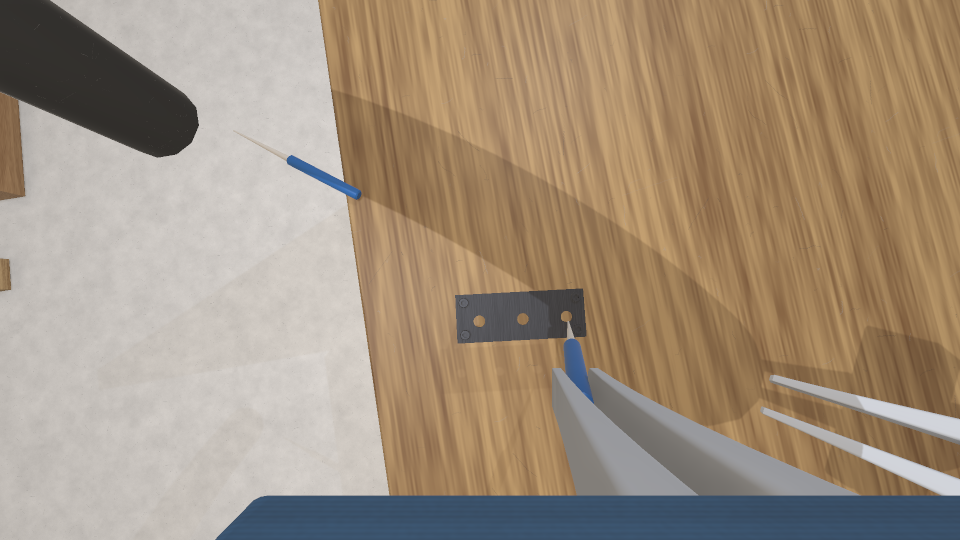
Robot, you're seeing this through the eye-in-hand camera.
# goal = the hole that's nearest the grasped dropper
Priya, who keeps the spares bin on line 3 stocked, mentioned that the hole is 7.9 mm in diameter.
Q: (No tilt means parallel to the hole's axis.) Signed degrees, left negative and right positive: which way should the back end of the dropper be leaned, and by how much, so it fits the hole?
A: +12°
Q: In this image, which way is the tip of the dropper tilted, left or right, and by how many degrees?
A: Right, 12 degrees
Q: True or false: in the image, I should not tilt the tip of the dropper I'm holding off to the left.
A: False
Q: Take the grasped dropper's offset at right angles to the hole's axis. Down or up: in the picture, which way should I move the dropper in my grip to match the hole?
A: up
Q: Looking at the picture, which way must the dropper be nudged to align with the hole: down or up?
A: Up
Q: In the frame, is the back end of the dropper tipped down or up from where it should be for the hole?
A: down
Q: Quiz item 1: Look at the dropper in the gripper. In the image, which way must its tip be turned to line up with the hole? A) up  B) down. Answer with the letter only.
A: B
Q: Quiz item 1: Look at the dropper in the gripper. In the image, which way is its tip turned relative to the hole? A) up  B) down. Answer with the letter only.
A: A
